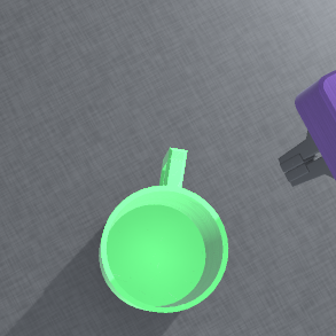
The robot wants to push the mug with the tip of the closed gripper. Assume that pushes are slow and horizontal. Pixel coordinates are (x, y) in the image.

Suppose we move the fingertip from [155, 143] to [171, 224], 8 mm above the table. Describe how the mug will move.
It slides, and turns clockwise by about 25° (seen from above).
